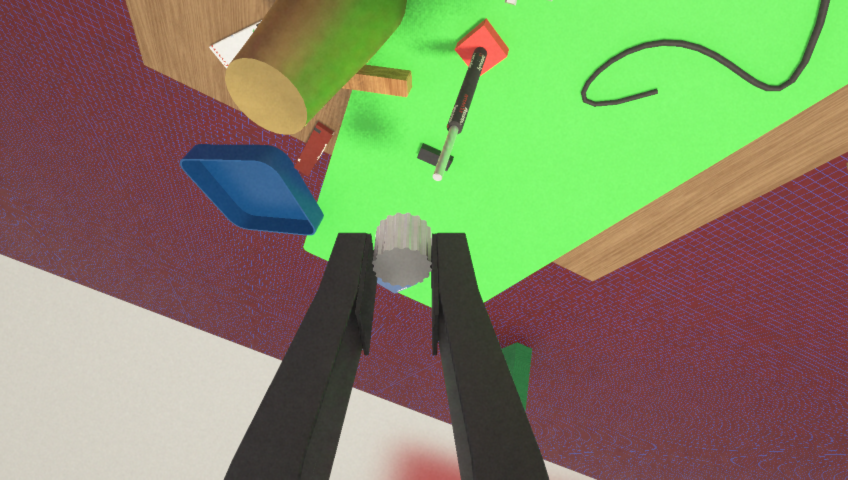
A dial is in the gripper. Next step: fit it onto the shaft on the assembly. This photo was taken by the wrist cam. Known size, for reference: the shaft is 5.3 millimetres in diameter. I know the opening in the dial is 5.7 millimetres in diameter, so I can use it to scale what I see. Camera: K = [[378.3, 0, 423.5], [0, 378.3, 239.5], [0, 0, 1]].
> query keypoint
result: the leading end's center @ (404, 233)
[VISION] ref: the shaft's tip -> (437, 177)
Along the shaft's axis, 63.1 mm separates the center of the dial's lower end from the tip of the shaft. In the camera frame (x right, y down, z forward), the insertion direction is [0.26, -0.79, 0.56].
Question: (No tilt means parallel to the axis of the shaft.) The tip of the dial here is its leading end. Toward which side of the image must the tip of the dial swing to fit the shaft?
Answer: Right
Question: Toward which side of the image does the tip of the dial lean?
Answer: Left
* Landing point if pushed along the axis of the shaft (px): (443, 126)
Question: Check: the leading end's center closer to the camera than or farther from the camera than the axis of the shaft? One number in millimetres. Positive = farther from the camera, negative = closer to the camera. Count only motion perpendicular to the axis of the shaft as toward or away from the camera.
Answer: -33
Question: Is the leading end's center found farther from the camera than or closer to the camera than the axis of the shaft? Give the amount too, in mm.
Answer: 33 mm closer
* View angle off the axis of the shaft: 47°
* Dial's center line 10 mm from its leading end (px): (402, 253)
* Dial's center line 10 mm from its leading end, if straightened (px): (395, 255)
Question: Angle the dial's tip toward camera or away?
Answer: toward
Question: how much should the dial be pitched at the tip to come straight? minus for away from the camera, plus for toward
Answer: +13°
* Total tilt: 18°
